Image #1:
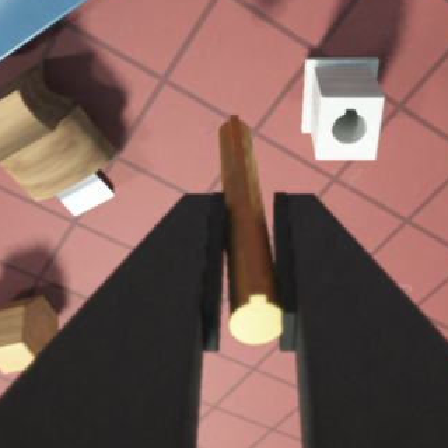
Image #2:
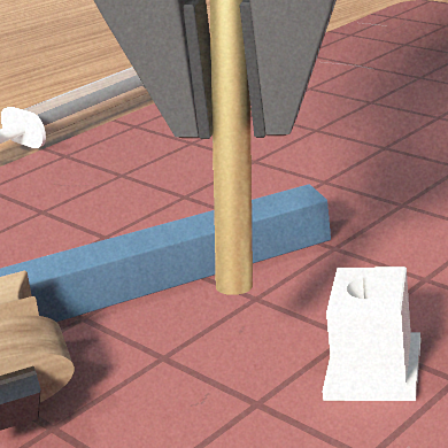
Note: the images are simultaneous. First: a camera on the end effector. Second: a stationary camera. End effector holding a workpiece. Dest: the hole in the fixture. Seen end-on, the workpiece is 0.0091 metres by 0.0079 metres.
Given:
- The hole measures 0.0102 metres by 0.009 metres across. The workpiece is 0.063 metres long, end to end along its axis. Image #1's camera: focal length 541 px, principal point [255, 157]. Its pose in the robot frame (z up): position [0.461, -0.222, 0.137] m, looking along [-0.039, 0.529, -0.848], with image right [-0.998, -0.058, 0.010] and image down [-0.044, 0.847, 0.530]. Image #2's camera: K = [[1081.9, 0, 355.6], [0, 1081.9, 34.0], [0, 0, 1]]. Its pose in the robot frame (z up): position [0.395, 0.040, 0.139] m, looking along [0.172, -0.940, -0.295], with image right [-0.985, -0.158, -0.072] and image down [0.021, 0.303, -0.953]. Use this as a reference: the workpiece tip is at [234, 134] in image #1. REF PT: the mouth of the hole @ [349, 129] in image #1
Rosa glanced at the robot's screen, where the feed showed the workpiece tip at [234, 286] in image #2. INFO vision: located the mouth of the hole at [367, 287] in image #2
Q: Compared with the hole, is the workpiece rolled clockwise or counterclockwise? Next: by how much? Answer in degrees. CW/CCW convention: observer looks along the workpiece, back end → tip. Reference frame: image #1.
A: 0°
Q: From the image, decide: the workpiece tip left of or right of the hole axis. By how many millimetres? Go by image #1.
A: 28.2 mm left
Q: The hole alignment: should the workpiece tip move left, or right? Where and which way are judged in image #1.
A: Right
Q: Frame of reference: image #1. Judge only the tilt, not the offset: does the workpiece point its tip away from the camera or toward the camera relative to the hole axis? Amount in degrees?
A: 3° away
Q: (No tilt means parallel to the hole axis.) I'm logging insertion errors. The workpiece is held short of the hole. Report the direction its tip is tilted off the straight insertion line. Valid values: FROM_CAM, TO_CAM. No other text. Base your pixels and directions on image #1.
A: FROM_CAM
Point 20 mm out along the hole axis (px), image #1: [363, 173]
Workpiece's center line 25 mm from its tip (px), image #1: [240, 186]
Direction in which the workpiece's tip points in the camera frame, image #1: [-0.09, -0.47, 0.88]
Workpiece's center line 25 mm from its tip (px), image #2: [232, 175]
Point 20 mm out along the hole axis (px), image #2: [360, 201]
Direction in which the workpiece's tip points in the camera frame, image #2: [-0.01, 0.97, 0.24]
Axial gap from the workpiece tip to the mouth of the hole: 1.1 mm
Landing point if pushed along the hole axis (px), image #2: [234, 290]
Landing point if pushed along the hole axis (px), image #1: [234, 131]
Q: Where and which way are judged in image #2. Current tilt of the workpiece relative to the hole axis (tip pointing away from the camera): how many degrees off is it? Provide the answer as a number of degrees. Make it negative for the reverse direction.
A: -3
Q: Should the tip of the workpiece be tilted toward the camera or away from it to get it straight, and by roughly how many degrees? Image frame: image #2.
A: Away from the camera, 3°
